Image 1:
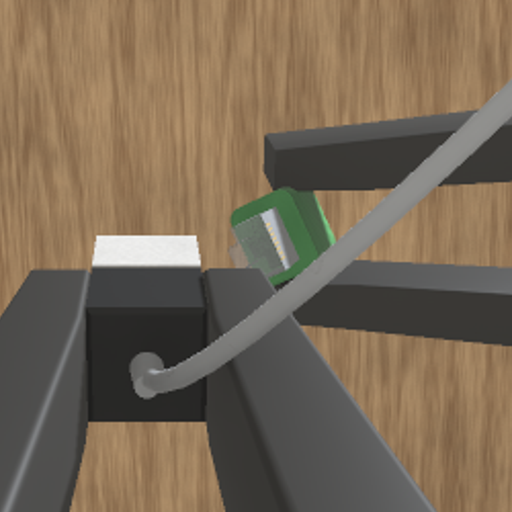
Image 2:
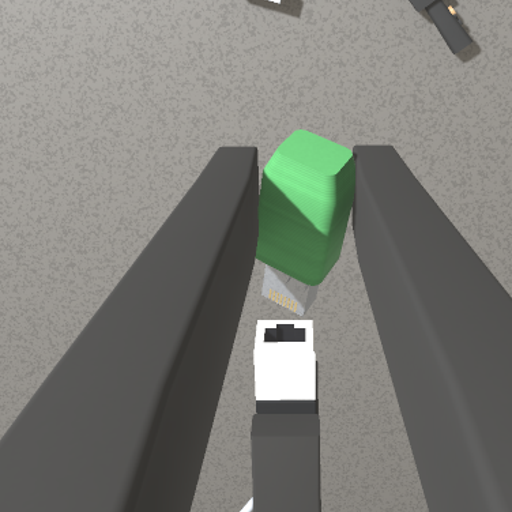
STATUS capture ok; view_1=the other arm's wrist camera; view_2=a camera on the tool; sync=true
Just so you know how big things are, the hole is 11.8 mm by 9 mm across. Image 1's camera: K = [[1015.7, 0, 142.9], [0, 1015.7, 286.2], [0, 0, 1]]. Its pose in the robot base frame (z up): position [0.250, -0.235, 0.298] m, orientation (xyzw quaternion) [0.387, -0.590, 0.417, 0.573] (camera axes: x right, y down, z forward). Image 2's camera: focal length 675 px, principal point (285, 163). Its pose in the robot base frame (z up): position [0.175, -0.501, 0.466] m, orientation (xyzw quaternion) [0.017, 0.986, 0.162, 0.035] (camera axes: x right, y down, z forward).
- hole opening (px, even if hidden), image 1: (146, 283)
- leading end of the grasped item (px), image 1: (257, 249)
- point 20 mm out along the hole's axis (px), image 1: (146, 248)
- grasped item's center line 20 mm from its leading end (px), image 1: (278, 236)
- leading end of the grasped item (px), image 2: (288, 297)
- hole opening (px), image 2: (285, 335)
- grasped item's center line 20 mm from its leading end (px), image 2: (299, 239)
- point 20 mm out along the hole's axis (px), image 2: (283, 273)
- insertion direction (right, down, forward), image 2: [0.02, 0.94, 0.34]
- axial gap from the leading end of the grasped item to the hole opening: 25.0 mm
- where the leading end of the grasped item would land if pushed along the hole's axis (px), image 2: (290, 382)
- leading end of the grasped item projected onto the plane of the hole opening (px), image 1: (273, 293)
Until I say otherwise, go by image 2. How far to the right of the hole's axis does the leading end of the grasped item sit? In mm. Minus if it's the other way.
1.1
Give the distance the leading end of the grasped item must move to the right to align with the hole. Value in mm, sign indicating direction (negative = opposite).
-1.1
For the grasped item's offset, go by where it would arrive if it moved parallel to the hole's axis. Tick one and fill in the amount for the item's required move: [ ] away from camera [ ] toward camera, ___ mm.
Away from camera, 21.1 mm
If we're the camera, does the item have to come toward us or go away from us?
away from us
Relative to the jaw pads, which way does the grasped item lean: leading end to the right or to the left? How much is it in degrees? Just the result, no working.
8.2° left
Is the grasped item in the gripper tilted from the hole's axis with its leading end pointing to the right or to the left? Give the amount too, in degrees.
7.5° left
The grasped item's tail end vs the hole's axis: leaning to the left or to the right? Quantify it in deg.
7.5° right
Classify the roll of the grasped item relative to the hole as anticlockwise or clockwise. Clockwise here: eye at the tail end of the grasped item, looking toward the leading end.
clockwise
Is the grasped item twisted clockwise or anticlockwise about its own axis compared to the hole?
clockwise
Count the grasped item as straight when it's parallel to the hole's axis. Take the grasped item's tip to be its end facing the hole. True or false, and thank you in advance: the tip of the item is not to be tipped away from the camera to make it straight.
True
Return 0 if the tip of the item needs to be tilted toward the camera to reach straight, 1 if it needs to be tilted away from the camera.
0
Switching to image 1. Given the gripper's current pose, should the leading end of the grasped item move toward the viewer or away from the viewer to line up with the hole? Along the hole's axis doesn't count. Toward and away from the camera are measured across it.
toward
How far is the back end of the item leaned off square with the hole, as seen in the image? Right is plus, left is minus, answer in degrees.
16.6°
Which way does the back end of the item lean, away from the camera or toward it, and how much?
Away from the camera, 12.0 degrees.
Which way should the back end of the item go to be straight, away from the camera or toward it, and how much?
Toward the camera, 12.0 degrees.
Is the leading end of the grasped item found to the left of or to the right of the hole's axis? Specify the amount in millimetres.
20.3 mm right
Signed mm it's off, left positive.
-20.3 mm
